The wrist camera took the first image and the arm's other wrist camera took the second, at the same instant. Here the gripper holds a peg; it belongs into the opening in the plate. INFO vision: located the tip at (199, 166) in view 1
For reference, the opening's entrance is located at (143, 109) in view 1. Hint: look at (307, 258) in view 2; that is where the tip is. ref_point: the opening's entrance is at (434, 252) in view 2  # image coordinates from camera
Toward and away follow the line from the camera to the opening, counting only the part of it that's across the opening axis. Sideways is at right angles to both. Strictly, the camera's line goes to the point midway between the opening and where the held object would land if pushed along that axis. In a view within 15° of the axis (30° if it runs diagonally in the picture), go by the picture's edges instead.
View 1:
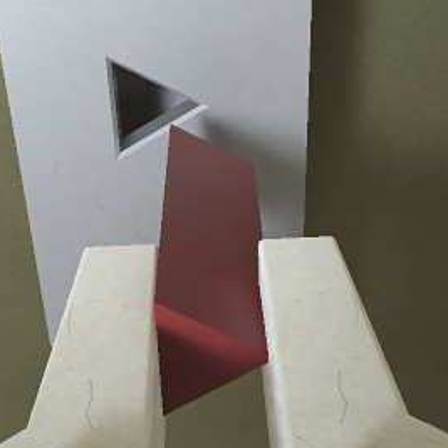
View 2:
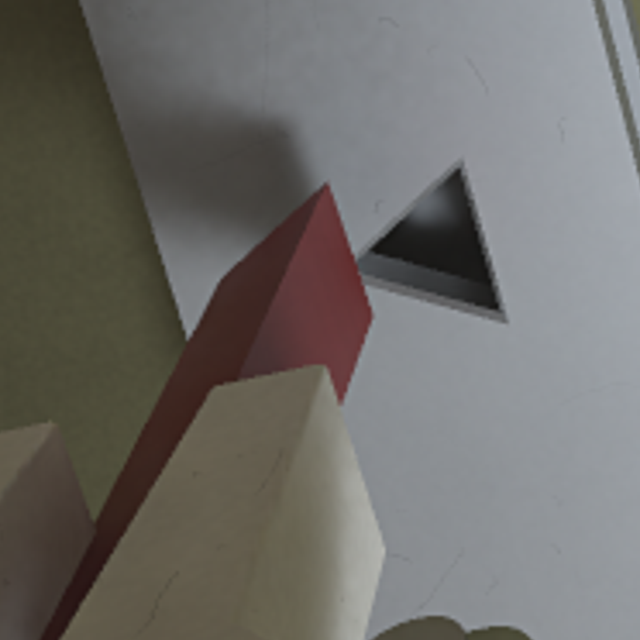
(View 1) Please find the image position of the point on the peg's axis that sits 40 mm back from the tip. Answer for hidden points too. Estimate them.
(198, 344)

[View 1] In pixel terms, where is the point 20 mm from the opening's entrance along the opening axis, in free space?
(135, 188)

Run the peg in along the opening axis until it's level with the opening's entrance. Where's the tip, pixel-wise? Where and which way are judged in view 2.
(332, 219)

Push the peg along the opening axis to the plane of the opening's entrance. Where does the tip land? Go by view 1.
(199, 139)

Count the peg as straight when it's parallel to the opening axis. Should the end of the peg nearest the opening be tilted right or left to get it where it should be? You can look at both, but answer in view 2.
right

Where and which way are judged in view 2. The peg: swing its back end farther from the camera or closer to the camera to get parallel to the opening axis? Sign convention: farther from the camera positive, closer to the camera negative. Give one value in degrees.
-5

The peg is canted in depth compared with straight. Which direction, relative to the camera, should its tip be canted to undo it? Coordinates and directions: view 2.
Away from the camera
